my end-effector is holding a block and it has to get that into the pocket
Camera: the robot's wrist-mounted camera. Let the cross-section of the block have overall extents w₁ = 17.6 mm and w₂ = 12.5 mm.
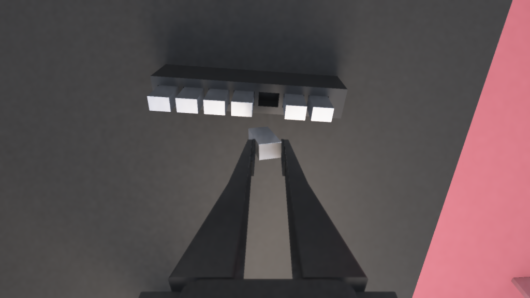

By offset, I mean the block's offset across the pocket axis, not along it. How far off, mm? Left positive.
8.3 mm

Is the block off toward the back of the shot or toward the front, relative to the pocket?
Toward the back

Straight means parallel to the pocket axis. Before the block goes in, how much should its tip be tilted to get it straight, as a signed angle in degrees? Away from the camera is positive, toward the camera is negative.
-11°

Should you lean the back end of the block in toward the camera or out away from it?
away

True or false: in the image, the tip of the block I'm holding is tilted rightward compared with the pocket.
False

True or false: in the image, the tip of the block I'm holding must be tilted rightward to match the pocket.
True

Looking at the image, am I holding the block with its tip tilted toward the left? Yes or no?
Yes
